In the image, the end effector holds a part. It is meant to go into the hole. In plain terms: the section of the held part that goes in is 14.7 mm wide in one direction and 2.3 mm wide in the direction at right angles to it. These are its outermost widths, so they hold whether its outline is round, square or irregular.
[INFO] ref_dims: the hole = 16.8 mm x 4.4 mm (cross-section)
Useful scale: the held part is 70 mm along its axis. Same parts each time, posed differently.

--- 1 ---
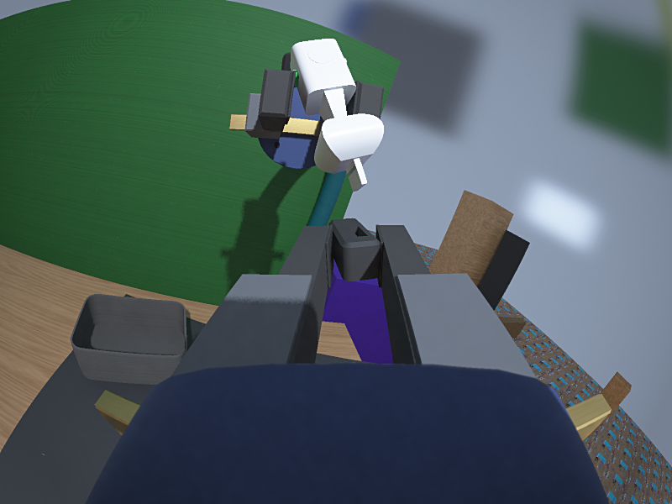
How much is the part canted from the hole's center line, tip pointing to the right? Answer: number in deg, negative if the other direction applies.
16.0

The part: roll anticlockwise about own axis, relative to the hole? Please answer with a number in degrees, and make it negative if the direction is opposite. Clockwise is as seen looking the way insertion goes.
4.1

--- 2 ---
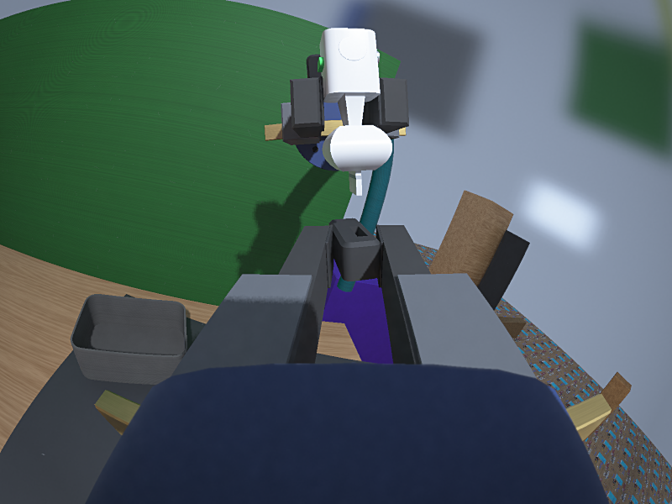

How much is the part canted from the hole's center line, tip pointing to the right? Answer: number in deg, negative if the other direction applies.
0.9

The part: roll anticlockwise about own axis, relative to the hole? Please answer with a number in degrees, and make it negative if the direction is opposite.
-0.8

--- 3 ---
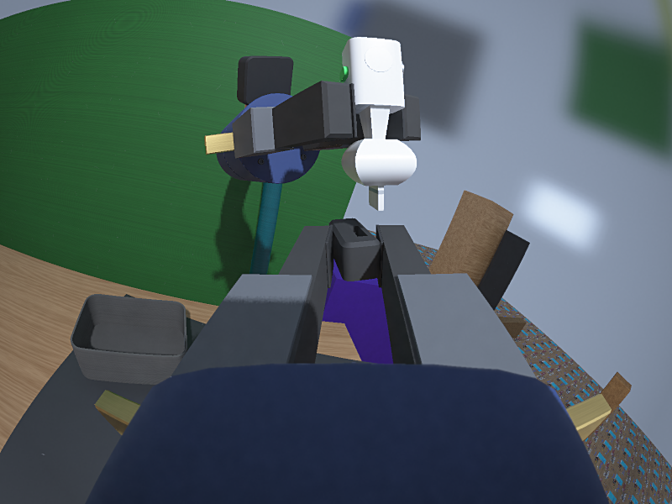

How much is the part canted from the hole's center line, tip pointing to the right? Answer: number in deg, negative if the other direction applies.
0.0

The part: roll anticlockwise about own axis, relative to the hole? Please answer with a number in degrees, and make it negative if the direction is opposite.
-1.2

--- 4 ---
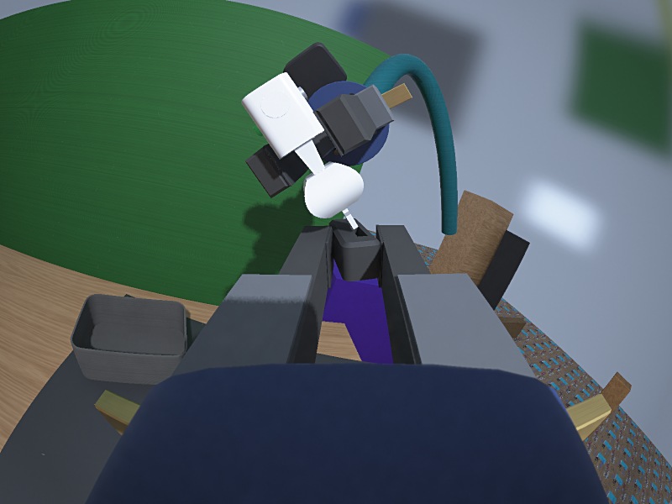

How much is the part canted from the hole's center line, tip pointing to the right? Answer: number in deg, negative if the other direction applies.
28.6

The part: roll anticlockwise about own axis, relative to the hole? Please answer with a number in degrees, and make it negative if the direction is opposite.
-1.6
